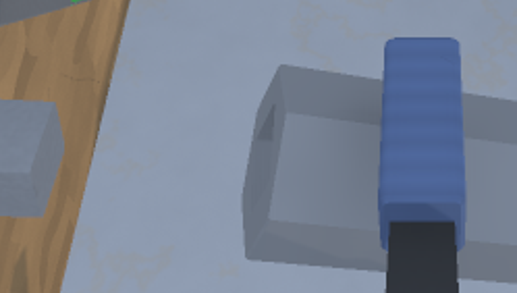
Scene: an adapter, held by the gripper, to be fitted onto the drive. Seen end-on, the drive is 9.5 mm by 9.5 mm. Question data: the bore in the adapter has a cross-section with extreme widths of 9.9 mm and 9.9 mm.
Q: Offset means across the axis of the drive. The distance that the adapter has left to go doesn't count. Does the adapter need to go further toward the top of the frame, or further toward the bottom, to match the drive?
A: Further toward the bottom
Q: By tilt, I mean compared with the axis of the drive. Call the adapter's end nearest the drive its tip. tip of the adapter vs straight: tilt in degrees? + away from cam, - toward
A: -13°
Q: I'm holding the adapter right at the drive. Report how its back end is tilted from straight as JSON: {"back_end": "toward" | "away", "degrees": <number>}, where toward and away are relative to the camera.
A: {"back_end": "away", "degrees": 13}
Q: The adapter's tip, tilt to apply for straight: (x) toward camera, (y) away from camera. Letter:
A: y
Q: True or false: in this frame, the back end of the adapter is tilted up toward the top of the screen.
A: False
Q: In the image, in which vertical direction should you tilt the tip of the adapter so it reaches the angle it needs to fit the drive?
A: Down
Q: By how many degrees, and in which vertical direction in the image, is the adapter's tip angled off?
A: 4° up
